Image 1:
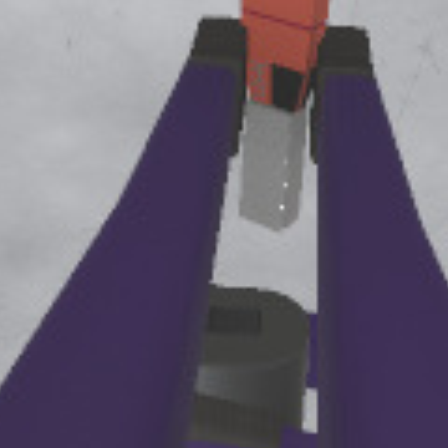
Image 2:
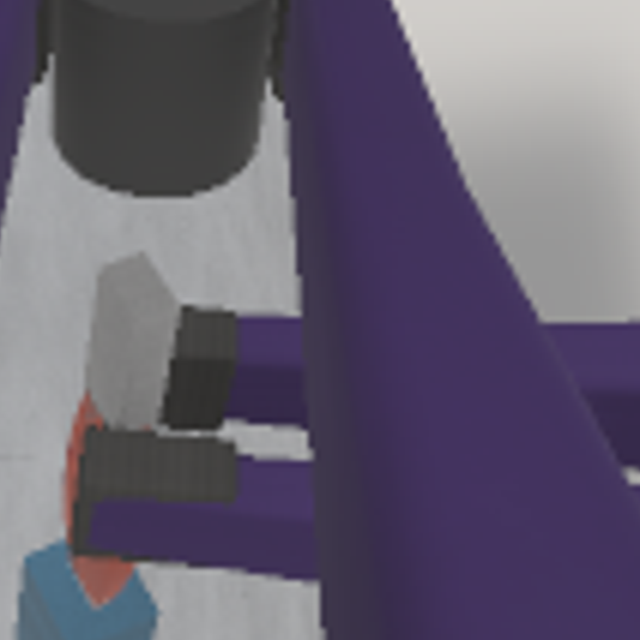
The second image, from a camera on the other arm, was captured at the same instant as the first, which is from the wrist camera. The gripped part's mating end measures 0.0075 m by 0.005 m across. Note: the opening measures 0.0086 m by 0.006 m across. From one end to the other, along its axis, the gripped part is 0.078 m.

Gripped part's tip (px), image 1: (268,218)
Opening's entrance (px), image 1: (234,320)
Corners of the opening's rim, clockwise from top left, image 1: (208,306), (262,309), (260,335), (205,332)
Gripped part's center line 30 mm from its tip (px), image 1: (282,29)
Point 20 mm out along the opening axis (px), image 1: (236,216)
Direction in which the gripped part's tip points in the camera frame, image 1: [-0.08, 0.91, 0.40]
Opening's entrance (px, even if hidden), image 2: (149,100)
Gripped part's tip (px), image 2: (139,284)
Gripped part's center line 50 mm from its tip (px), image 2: (94,560)
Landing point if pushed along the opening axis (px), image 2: (148,139)
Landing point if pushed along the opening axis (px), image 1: (264,322)

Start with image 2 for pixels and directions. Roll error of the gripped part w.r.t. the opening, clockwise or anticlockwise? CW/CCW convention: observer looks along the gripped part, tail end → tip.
Clockwise

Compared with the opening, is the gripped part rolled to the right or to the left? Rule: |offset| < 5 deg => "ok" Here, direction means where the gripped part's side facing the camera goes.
Right

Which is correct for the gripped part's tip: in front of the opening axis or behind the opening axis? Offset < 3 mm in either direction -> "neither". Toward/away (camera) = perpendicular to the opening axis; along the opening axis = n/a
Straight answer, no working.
In front

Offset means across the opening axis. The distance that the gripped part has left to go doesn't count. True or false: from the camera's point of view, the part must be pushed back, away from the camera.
True

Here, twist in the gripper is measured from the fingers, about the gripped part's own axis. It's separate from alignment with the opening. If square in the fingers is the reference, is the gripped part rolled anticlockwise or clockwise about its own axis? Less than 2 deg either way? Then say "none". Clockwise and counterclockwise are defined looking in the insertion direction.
Clockwise

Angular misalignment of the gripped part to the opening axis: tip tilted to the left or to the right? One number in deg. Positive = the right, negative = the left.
4

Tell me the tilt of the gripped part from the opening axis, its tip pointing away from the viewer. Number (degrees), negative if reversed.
1

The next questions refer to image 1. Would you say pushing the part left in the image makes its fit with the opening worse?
No

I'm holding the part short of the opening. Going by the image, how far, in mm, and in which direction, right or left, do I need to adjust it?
4.7 mm, left
